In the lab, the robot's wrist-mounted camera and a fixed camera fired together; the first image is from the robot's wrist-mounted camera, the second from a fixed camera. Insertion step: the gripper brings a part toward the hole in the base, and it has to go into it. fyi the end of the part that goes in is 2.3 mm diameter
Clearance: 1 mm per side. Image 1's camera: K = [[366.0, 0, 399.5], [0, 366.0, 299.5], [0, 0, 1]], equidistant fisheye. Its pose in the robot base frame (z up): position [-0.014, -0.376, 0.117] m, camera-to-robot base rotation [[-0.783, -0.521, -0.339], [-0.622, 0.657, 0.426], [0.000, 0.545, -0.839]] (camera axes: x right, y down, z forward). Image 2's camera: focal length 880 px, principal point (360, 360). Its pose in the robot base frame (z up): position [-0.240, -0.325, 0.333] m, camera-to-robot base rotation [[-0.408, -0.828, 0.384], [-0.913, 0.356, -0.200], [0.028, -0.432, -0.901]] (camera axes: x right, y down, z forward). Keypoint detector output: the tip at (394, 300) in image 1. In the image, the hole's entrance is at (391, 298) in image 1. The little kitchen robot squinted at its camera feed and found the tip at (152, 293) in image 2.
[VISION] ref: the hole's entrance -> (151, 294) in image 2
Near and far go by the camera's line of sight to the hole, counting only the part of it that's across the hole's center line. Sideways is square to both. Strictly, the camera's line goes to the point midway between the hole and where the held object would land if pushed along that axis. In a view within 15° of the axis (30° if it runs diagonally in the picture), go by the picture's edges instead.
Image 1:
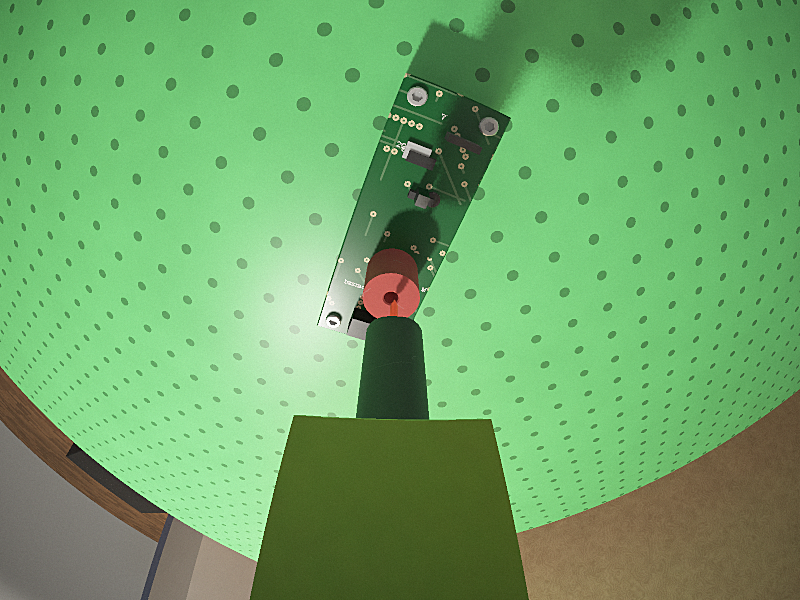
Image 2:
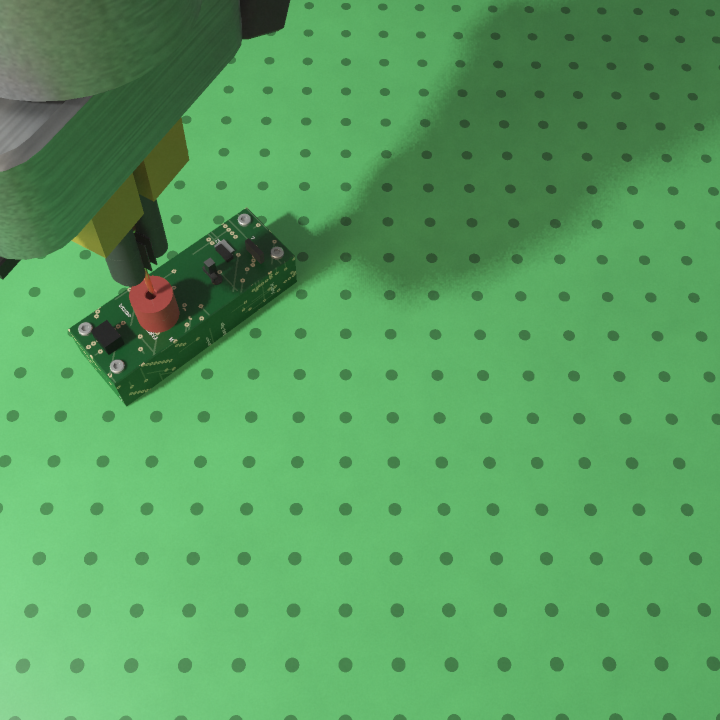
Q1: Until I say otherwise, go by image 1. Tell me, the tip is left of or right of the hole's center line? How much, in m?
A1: 0.0010 m right
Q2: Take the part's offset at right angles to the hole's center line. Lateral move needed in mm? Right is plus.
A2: -1.0 mm
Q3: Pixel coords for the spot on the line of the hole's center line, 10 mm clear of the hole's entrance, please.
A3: (390, 317)
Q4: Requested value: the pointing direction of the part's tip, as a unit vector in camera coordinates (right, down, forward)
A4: [0.00, -0.54, 0.84]
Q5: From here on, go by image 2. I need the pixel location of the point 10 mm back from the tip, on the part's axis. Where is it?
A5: (147, 280)
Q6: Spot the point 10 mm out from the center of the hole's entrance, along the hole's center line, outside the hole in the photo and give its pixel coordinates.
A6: (146, 281)
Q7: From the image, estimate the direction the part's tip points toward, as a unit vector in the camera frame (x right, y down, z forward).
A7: [-0.03, 0.44, 0.90]
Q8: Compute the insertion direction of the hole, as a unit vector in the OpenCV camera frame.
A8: [-0.03, 0.43, 0.90]
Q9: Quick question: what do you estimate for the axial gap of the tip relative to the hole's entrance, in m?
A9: 0.0010
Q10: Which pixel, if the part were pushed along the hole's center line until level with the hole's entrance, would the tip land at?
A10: (153, 295)
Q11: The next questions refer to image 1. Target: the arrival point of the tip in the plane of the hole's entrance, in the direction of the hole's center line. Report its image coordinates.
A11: (394, 298)
